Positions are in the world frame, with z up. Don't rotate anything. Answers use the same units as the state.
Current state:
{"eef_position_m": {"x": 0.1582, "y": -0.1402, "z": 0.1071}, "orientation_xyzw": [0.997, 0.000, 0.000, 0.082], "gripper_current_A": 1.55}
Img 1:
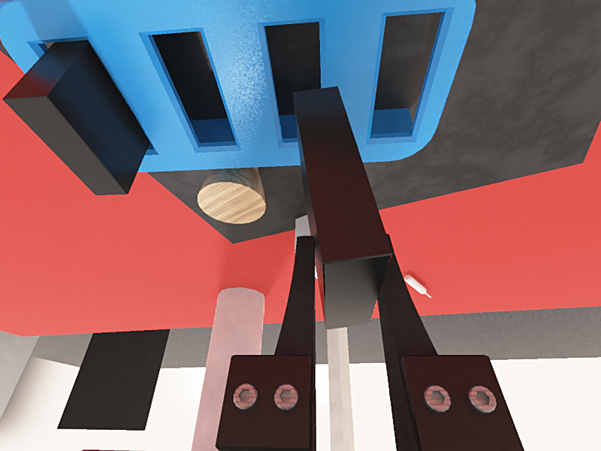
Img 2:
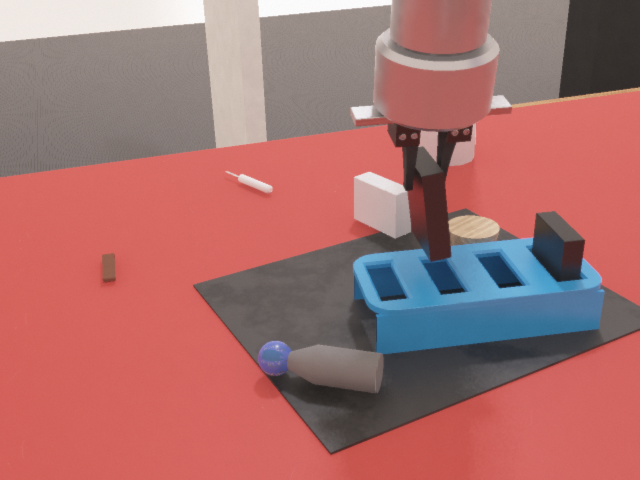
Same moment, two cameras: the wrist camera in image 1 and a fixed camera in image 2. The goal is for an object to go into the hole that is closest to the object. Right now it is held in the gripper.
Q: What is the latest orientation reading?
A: [0.997, 0.000, 0.000, 0.082]

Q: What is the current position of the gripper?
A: {"x": 0.1582, "y": -0.1402, "z": 0.1071}

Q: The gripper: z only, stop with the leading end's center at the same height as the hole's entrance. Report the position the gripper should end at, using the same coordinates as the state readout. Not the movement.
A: {"x": 0.1582, "y": -0.1402, "z": 0.0857}

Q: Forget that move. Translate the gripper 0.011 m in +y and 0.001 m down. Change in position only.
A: {"x": 0.0000, "y": 0.0110, "z": -0.0010}
